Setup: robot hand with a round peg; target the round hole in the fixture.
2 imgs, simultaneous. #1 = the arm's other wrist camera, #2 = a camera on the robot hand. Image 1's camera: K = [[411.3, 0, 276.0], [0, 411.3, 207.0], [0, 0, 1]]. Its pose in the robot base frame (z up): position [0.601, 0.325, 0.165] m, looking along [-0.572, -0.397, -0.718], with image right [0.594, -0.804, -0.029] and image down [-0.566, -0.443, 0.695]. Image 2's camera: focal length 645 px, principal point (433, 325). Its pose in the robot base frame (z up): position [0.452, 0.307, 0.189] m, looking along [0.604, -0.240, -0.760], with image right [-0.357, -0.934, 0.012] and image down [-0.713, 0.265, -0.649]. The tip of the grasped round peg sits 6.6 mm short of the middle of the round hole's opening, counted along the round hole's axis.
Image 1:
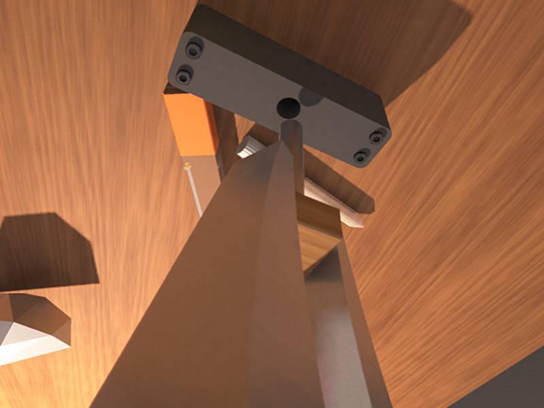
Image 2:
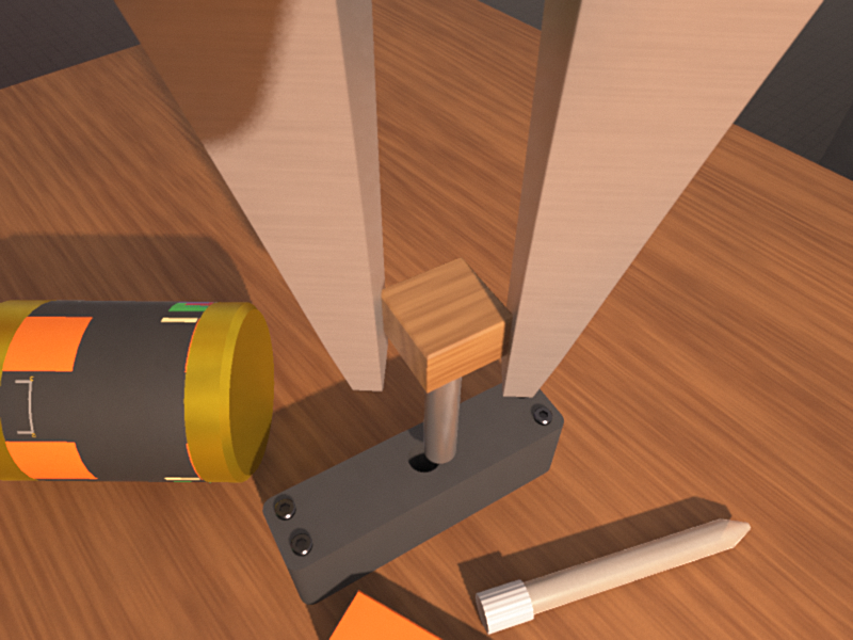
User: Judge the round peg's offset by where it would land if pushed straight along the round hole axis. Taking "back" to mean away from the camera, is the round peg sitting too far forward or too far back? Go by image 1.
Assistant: too far back
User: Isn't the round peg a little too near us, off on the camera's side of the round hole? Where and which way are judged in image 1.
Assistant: No
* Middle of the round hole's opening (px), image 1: (288, 108)
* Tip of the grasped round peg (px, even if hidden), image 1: (291, 128)
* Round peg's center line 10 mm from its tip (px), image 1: (291, 143)
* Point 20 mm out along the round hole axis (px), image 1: (288, 138)
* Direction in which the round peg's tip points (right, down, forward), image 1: [0.03, -0.70, 0.72]
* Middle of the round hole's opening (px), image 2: (424, 457)
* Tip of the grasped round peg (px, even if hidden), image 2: (440, 450)
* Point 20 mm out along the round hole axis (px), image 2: (424, 419)
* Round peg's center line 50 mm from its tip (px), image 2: (444, 332)
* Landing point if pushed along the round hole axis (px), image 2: (439, 462)
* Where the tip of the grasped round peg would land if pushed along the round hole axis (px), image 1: (291, 118)
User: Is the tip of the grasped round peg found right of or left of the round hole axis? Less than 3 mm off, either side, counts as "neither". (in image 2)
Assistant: Right
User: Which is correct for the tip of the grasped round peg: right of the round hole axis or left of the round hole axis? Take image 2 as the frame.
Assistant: Right
